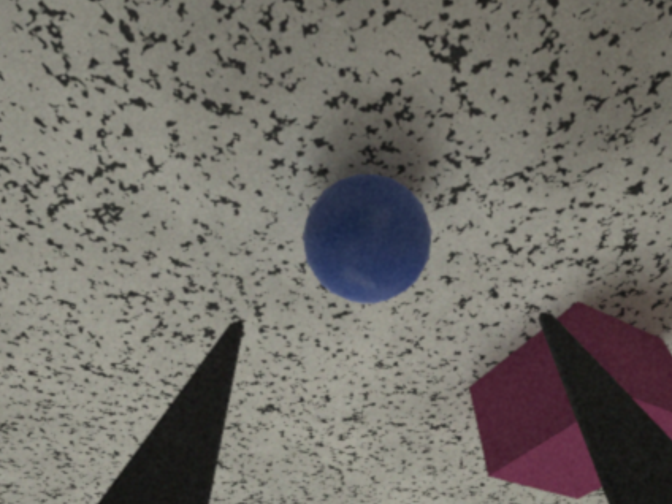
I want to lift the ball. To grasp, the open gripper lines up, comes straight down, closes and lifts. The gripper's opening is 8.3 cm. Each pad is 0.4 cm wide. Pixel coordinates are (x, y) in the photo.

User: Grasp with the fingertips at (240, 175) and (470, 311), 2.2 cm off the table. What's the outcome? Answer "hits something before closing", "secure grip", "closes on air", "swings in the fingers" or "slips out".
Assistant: secure grip
